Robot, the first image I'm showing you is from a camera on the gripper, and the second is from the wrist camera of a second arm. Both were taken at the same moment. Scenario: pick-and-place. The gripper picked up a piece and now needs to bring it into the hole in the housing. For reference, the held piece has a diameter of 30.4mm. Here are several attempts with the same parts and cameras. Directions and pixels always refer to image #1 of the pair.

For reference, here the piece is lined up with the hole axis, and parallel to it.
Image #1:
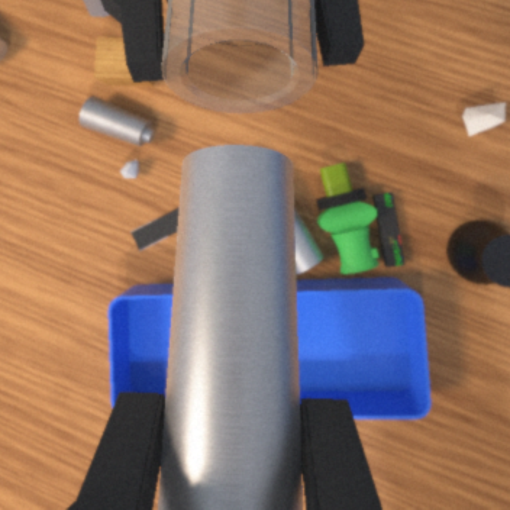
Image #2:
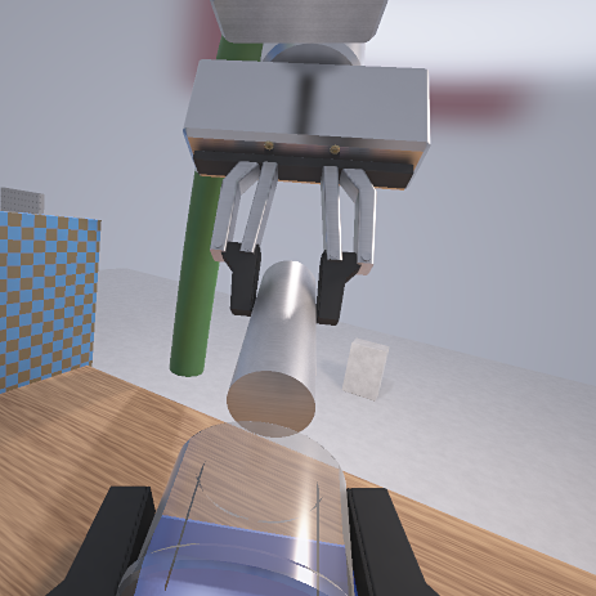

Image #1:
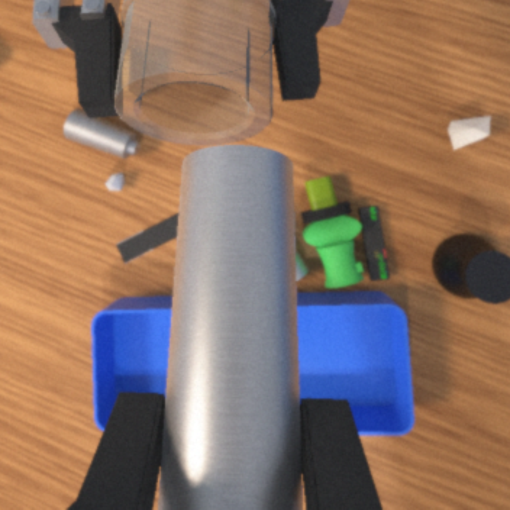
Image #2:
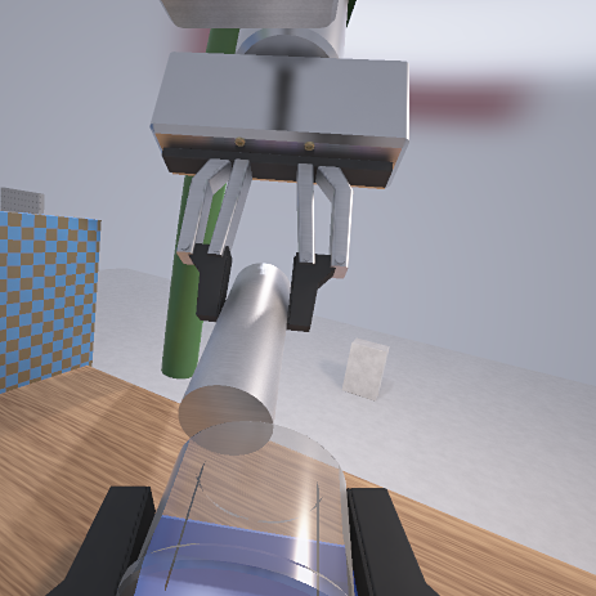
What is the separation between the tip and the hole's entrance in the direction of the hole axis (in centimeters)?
1.69 cm

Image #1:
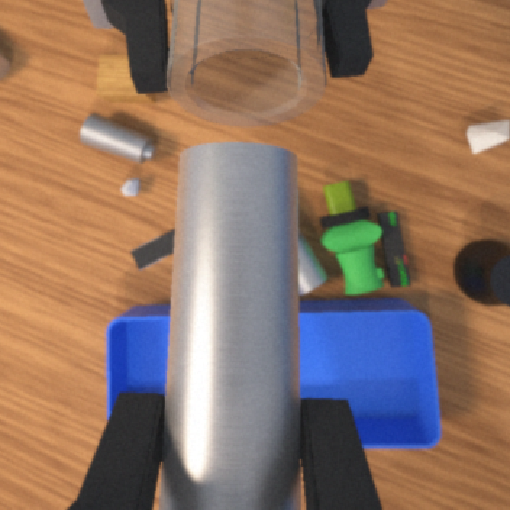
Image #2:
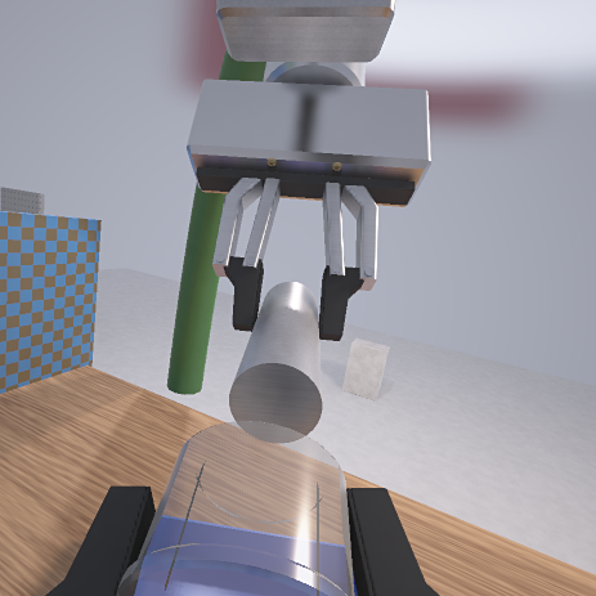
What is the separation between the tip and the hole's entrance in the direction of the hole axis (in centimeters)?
2.45 cm

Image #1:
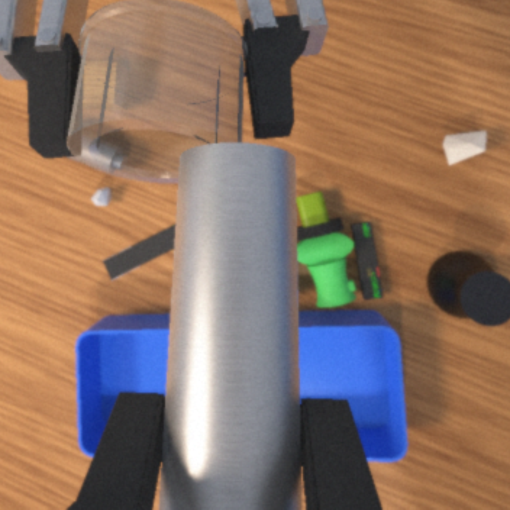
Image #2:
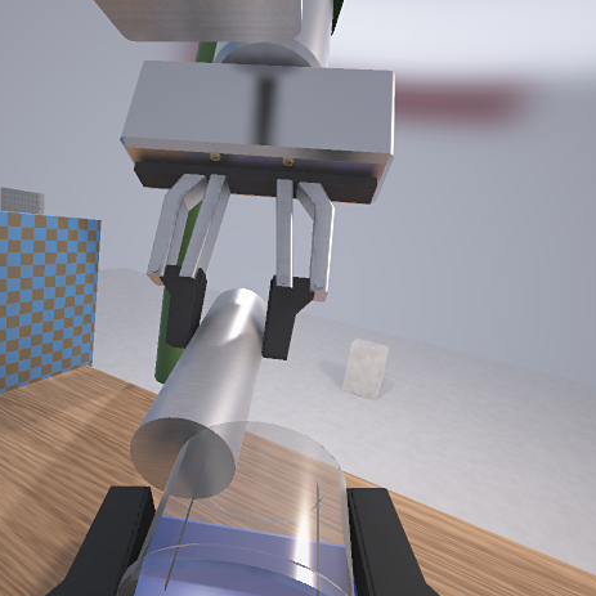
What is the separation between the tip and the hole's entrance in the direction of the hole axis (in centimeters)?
0.15 cm
